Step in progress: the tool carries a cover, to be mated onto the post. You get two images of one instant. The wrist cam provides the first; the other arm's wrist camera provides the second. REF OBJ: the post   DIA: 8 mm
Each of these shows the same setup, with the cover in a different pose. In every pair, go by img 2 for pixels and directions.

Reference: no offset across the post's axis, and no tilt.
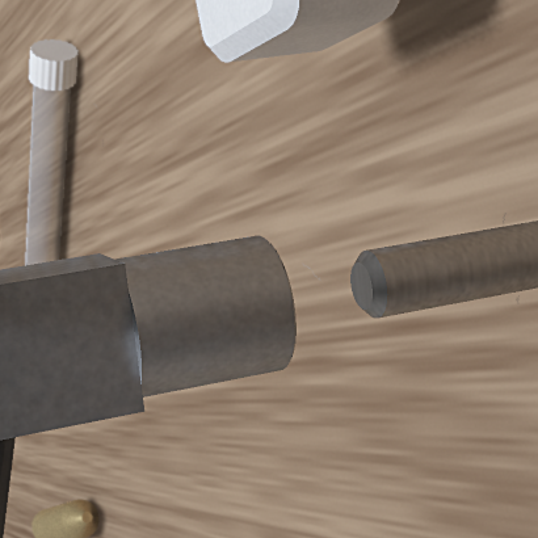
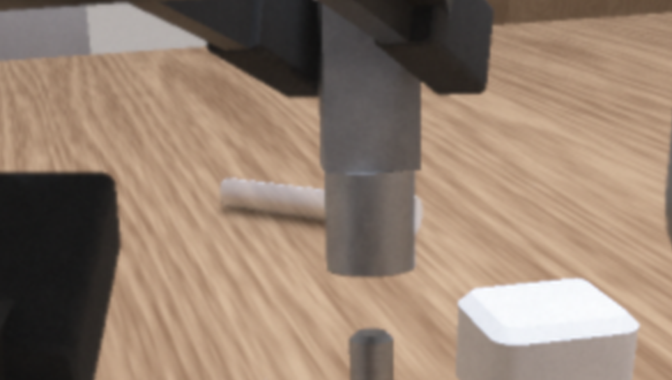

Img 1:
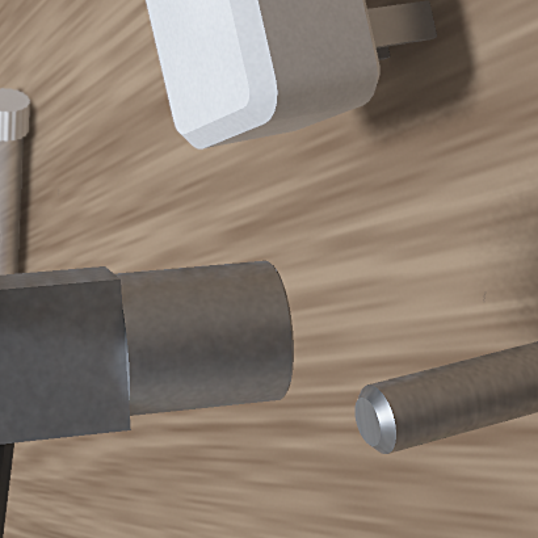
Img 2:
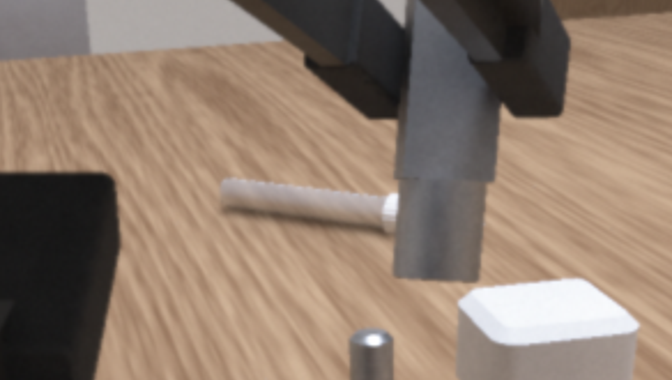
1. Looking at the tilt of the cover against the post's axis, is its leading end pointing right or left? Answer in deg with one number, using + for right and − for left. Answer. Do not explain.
-4
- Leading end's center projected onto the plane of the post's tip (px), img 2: (435, 324)

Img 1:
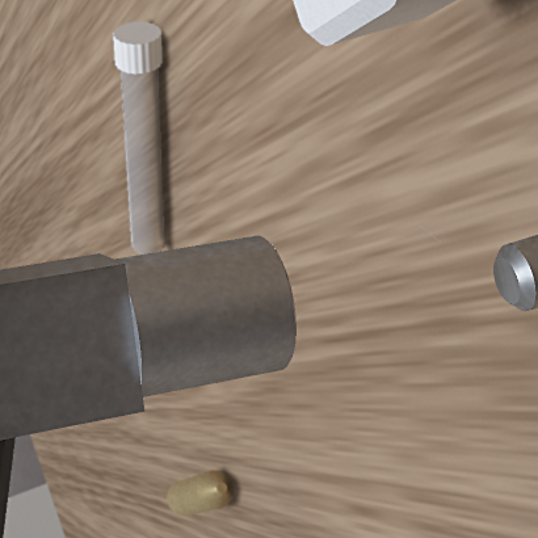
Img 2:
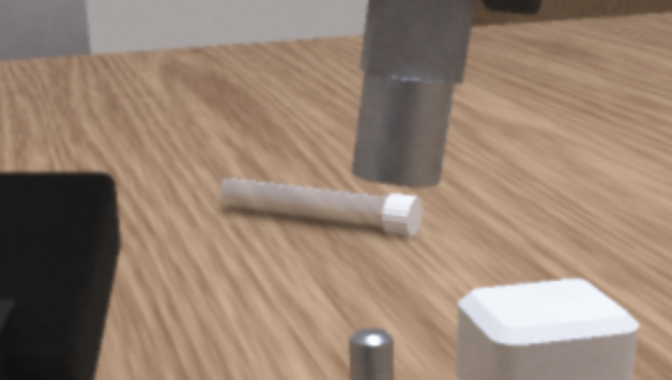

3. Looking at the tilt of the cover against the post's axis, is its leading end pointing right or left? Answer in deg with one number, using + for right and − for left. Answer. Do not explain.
-8
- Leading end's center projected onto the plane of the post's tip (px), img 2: (395, 326)

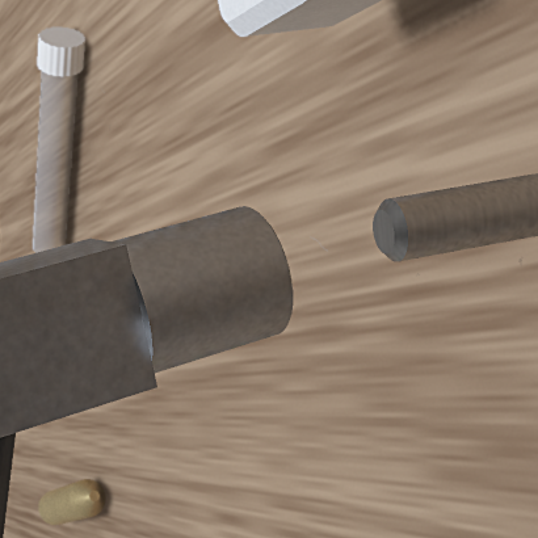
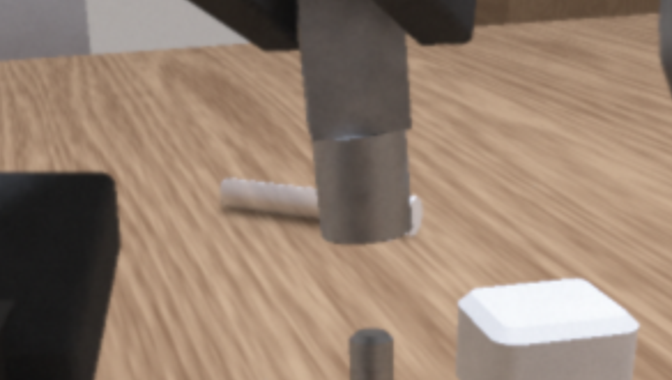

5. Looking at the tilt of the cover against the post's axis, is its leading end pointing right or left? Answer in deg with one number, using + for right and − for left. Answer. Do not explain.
4
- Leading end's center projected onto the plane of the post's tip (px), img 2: (368, 339)
